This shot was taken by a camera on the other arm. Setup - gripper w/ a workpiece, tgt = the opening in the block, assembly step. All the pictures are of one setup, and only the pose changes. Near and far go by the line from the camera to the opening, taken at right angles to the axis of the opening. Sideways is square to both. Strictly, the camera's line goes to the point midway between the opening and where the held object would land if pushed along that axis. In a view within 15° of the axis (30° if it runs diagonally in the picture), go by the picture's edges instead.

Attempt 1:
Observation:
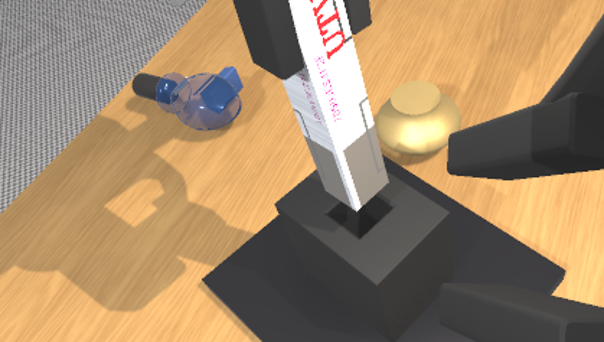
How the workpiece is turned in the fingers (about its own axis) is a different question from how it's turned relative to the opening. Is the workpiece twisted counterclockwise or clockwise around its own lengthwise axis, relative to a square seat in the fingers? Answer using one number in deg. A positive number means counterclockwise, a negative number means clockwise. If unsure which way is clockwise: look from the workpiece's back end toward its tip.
0
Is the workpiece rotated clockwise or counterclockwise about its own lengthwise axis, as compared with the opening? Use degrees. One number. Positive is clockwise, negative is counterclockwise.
0
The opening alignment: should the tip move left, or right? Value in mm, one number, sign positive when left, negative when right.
1.3
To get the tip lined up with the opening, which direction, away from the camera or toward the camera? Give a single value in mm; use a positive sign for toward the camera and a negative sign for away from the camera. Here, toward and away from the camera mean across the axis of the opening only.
-3.1
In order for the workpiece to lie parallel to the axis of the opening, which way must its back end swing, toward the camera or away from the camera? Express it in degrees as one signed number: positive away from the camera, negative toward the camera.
-4
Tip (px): [357, 186]
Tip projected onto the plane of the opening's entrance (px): [364, 213]
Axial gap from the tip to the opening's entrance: 18.0 mm

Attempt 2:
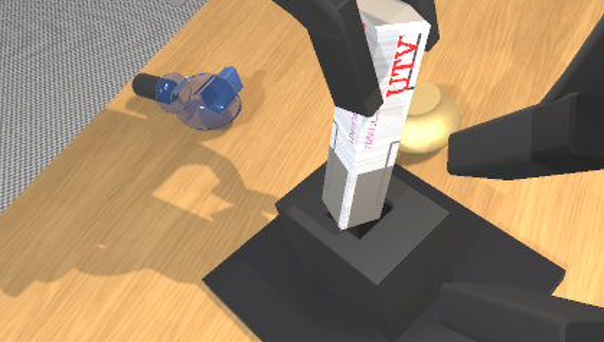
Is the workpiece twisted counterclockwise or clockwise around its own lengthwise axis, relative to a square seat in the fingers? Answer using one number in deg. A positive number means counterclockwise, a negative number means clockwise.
-28
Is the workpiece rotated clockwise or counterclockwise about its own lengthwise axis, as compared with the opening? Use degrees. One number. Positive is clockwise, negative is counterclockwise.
17
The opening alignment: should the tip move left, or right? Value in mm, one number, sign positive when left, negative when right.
-3.5
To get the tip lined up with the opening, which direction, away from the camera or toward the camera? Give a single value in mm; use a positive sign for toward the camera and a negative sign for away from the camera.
-1.3
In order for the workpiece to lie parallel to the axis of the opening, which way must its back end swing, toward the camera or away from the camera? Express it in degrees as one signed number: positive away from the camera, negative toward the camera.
-2
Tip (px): [350, 208]
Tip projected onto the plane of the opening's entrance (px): [352, 213]
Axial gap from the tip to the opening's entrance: 3.3 mm

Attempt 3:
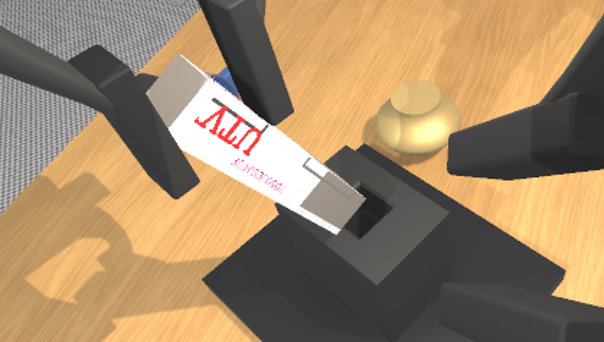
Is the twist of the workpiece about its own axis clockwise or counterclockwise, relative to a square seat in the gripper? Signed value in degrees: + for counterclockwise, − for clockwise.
-5
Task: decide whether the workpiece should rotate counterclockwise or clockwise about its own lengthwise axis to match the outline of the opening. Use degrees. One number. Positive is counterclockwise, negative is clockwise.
5
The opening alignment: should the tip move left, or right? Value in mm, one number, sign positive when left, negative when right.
-8.2
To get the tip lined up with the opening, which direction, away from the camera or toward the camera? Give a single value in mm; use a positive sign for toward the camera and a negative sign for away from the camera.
-5.7
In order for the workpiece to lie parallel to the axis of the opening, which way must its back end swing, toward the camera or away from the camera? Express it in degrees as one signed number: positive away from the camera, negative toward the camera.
12
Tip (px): [336, 204]
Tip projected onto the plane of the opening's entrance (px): [343, 225]
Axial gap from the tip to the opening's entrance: 14.4 mm

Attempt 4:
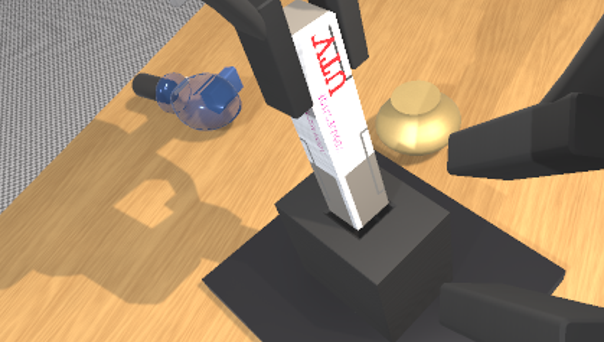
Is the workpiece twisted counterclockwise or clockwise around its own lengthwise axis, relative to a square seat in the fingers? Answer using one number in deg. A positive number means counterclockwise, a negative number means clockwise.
-5
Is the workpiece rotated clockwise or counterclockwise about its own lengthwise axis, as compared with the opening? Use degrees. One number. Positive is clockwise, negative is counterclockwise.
1
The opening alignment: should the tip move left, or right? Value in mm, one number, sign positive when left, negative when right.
0.1
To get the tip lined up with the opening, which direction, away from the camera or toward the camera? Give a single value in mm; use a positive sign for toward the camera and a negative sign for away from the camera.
0.1
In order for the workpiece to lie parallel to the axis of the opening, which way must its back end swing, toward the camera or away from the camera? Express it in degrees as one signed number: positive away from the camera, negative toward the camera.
-4
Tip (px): [359, 206]
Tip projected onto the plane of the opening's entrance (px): [359, 208]
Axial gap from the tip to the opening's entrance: 1.3 mm

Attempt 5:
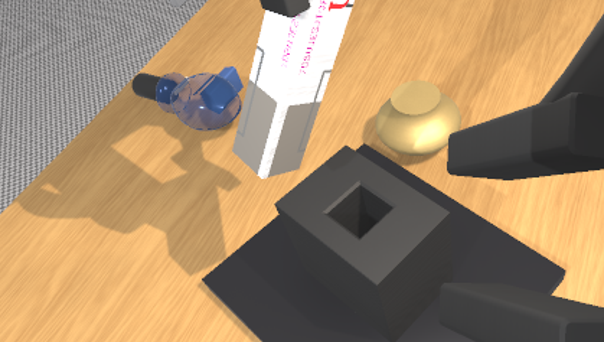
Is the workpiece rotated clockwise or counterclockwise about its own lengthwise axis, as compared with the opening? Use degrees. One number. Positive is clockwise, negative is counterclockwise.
0
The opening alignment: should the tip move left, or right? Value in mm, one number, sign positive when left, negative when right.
-28.0
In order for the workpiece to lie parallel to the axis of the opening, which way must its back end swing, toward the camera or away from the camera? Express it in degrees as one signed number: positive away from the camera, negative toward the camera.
-8
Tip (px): [266, 160]
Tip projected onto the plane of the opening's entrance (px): [289, 213]
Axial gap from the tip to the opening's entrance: 33.5 mm

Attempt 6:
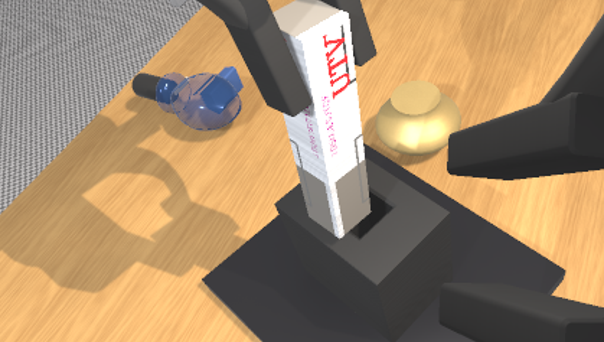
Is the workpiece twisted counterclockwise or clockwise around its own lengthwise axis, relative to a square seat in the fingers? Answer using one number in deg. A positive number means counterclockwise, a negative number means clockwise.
2
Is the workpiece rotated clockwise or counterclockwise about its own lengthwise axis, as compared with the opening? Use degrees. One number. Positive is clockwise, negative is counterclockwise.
-2
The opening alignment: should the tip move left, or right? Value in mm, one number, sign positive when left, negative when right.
-8.3
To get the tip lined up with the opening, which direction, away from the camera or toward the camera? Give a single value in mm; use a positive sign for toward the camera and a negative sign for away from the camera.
-4.3
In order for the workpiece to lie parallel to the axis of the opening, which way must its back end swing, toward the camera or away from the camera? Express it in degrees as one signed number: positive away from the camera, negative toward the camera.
-3
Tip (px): [340, 214]
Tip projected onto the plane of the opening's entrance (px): [342, 222]
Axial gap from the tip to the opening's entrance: 5.6 mm

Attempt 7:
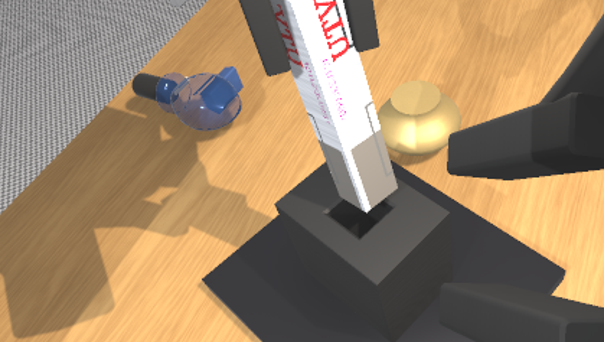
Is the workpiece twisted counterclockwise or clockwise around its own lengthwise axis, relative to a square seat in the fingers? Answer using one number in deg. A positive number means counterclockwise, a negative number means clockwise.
28
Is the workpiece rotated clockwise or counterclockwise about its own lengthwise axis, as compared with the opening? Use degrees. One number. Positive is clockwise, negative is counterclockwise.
3
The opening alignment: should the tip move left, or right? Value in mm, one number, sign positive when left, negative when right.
5.4
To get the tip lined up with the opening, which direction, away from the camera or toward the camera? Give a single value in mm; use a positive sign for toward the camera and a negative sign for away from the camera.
3.8
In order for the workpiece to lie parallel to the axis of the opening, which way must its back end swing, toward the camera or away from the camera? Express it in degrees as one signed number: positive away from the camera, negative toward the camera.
-13
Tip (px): [368, 192]
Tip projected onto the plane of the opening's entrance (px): [370, 198]
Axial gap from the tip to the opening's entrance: 4.4 mm

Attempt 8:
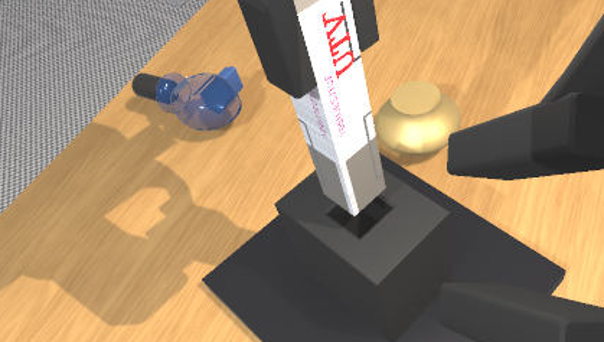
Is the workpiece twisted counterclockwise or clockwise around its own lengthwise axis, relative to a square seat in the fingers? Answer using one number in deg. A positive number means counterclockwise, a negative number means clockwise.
0
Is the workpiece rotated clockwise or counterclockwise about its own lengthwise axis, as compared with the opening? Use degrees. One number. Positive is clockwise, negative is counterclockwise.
0
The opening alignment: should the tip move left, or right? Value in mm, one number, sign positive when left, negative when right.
0.0
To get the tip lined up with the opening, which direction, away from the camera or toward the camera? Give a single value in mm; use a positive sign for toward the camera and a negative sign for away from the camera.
0.0
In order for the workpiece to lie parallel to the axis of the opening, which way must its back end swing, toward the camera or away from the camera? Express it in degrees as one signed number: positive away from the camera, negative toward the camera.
0
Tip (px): [354, 191]
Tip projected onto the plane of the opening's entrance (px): [359, 208]
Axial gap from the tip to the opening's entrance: 11.9 mm
